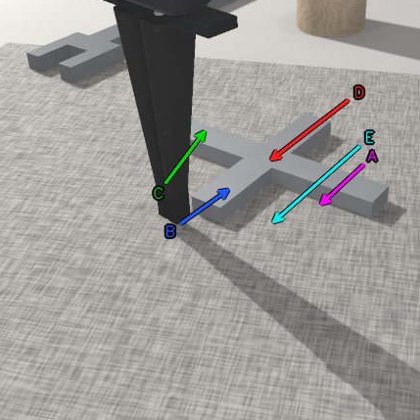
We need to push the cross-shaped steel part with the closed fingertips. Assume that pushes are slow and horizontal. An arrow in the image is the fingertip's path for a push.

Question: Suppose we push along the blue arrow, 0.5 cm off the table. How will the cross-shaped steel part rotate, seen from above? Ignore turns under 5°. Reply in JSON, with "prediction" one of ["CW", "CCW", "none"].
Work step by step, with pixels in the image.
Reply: The push goes from [181, 223] to [227, 190].
In the image, it goes mostly right.
The center of mass is at [267, 162].
The push's line passes through the center of mass.
Pushing right, through the center of mass, slides it with almost no turn.
Answer: {"prediction": "none"}
